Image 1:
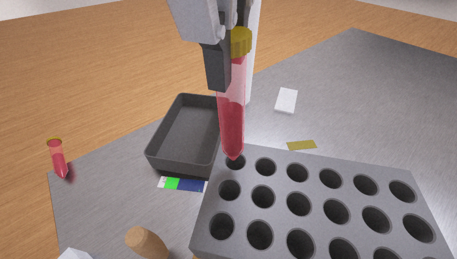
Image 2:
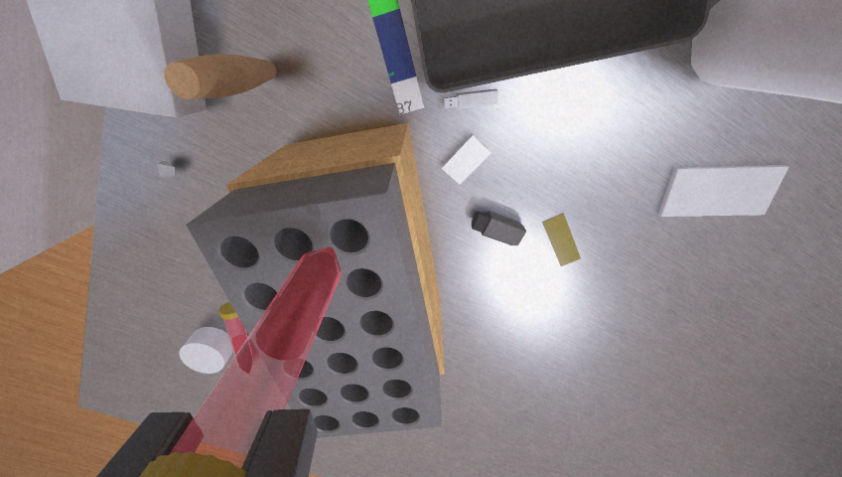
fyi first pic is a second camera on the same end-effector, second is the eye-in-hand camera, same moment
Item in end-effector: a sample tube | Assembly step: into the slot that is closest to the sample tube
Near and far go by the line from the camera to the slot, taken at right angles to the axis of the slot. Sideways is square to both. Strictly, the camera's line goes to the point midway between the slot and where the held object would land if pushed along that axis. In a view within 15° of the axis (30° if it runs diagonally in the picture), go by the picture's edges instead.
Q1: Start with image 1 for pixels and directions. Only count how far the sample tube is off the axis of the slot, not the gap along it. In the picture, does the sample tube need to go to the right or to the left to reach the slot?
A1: It needs to go to the right.
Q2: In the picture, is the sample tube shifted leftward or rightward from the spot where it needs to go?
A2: It's shifted leftward.
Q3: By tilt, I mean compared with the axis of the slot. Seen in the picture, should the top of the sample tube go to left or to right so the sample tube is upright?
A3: right
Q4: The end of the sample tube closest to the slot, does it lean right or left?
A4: It leans right.
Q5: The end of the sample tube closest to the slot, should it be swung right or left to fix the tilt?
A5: It should be swung left.
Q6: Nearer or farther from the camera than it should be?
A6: nearer
